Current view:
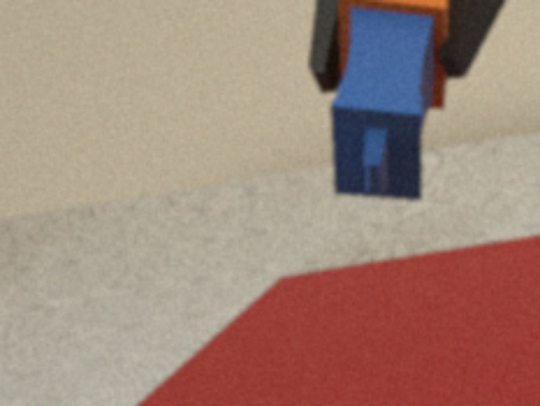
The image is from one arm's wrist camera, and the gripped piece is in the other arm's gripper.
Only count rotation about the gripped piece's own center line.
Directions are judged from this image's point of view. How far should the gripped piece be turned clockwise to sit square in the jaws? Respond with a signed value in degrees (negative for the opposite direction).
-19
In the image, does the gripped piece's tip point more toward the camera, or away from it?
toward
